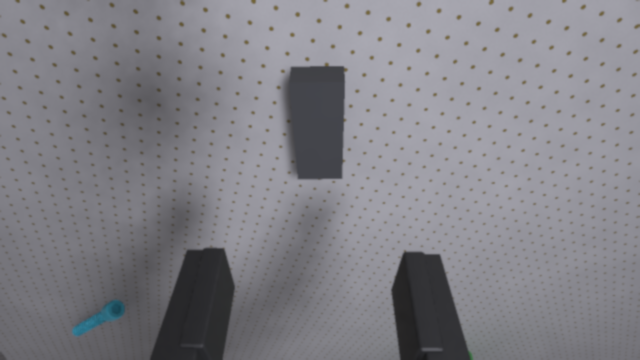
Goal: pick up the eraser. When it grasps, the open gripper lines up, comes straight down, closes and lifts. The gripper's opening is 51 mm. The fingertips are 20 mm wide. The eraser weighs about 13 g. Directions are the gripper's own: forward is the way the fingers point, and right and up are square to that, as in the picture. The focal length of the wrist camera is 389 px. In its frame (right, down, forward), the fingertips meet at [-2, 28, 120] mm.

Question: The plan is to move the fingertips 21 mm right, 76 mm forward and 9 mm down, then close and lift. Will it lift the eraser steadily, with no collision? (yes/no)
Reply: no

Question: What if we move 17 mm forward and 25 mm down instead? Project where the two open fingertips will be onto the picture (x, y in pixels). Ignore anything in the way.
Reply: [247, 263] and [379, 265]

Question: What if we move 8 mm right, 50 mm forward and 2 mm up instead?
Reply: [270, 154] and [400, 157]

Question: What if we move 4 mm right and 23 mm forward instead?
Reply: [253, 210] and [399, 213]

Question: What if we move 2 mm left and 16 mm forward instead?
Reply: [231, 226] and [383, 229]
